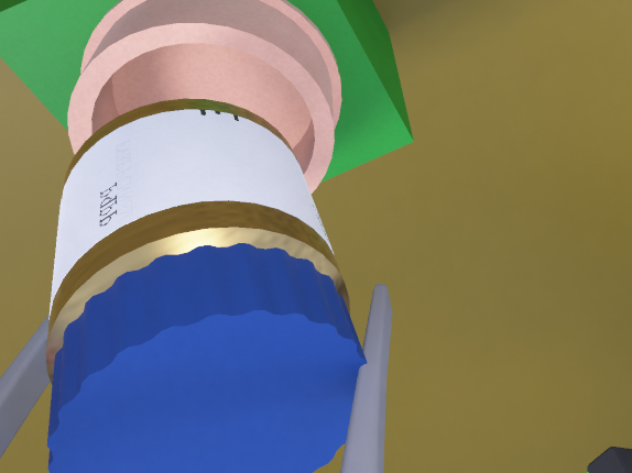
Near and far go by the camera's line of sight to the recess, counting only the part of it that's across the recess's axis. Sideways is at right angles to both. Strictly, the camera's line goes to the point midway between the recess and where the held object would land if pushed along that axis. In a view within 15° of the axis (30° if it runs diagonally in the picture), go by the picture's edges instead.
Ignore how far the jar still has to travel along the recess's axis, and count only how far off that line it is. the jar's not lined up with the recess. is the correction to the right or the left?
to the right
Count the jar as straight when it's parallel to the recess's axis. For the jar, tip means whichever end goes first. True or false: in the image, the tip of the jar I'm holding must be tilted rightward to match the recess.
True
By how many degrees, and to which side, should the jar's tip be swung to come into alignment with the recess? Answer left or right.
11 degrees, right
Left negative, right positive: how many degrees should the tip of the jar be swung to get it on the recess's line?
11°
